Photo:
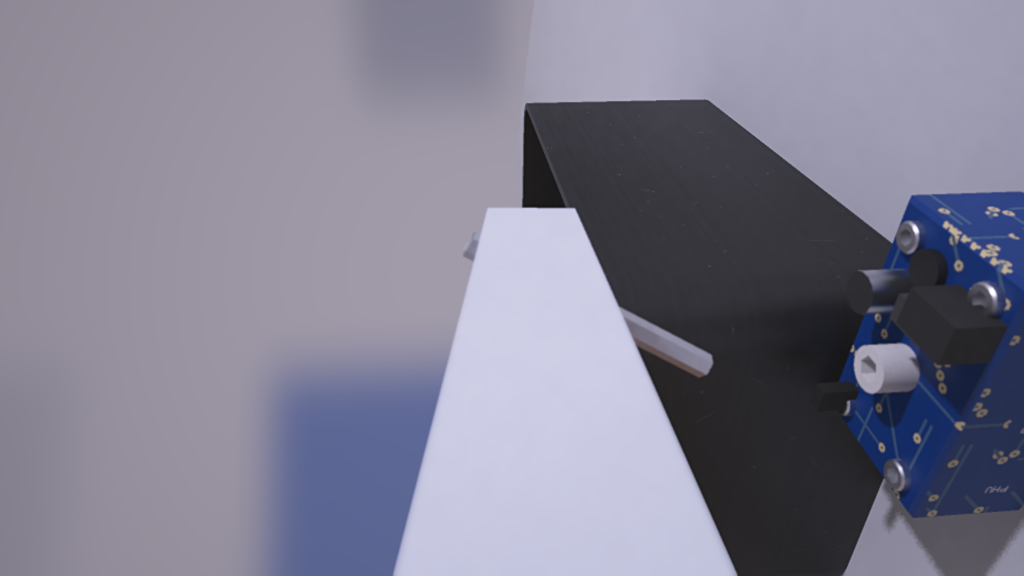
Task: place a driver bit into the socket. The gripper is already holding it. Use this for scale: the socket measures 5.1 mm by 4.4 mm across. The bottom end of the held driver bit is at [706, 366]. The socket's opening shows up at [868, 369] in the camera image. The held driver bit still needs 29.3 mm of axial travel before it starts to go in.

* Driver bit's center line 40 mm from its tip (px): [514, 267]
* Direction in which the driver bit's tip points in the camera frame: [0.88, 0.45, 0.14]
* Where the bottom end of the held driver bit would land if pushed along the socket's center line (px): [858, 358]
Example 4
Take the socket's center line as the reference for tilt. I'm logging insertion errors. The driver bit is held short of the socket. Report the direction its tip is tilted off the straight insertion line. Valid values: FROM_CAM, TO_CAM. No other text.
FROM_CAM
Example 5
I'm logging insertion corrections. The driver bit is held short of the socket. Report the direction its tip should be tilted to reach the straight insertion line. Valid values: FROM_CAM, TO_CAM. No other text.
TO_CAM
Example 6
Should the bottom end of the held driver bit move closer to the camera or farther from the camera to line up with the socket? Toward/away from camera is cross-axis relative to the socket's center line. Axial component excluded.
Closer
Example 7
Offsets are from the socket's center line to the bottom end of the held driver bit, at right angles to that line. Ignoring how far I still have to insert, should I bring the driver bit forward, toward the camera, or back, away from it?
I should bring it forward.
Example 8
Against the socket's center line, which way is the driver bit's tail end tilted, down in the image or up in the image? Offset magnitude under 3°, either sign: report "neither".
Up
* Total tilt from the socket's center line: 30°
